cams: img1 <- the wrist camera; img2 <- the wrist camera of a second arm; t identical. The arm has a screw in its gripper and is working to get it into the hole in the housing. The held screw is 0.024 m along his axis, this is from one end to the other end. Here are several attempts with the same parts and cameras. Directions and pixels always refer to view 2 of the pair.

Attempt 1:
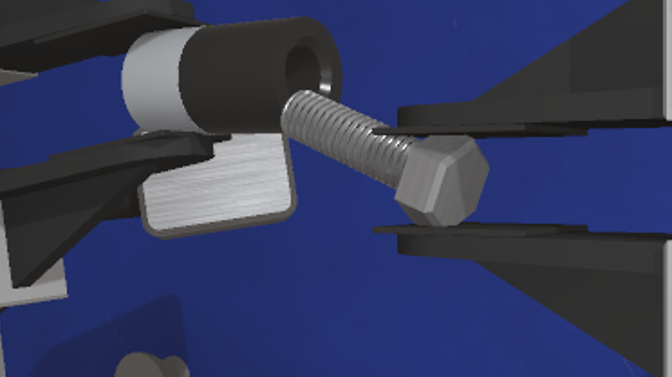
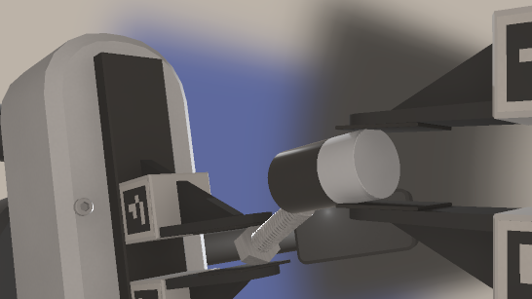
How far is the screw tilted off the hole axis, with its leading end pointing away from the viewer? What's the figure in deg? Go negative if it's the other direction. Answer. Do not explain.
-1
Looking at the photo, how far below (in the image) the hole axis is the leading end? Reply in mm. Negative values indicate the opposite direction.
+5.3
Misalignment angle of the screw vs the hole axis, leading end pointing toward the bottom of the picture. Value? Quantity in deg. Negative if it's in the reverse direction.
-22
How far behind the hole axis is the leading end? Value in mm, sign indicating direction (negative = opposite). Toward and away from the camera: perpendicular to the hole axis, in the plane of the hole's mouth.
+4.2
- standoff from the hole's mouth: 2.0 mm

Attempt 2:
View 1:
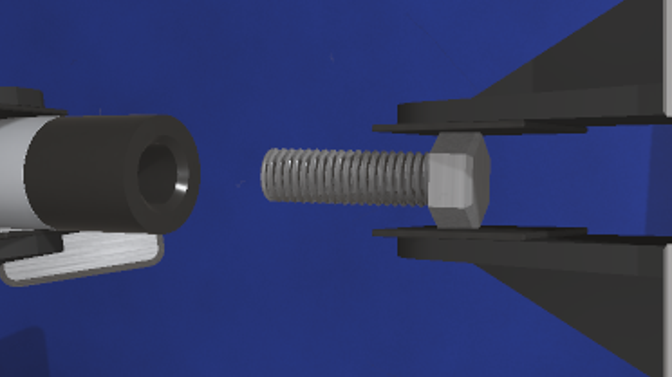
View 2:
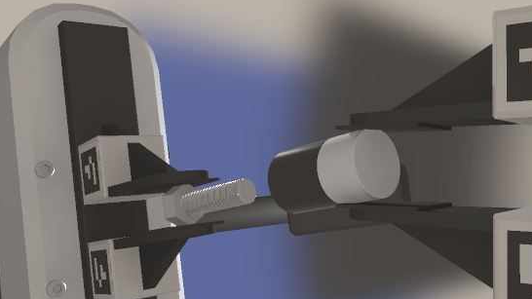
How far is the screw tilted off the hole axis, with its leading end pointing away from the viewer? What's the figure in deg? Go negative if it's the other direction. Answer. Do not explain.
+10
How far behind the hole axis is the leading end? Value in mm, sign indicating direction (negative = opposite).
-1.7
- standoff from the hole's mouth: 13.3 mm

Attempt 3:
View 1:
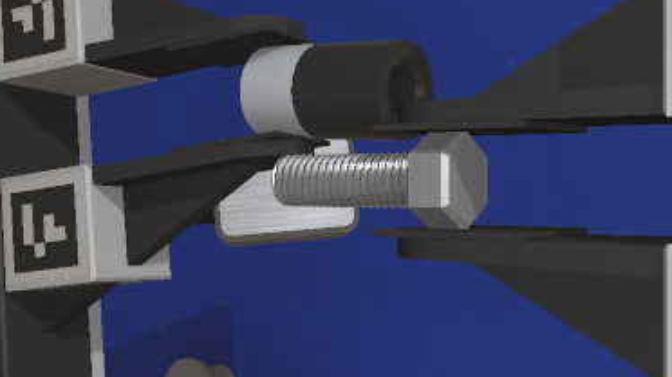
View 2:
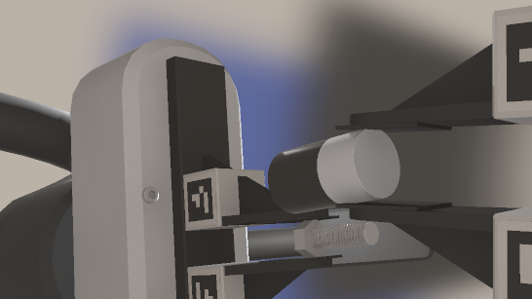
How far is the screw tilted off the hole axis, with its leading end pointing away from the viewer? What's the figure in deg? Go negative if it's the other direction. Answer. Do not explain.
+1
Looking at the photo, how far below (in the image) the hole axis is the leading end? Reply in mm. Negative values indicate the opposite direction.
+14.8
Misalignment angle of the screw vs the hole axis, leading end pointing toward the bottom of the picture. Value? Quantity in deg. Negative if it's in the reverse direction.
+2
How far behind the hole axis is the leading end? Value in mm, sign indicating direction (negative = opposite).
+26.1
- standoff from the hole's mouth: 2.4 mm

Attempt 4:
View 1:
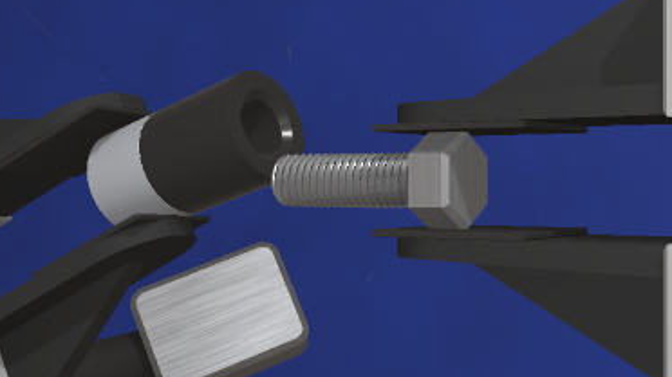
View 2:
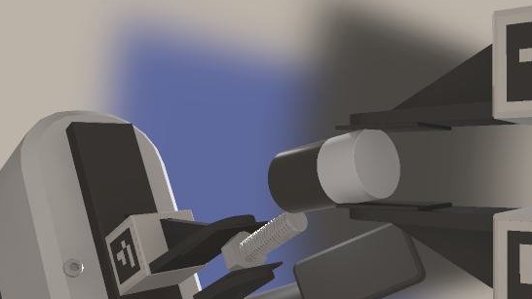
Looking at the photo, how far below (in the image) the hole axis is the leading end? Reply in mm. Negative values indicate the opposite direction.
+8.1
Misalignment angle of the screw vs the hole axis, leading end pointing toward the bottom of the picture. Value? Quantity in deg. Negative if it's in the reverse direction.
-17
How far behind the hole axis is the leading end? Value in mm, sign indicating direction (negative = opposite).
+2.5
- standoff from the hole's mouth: 3.3 mm
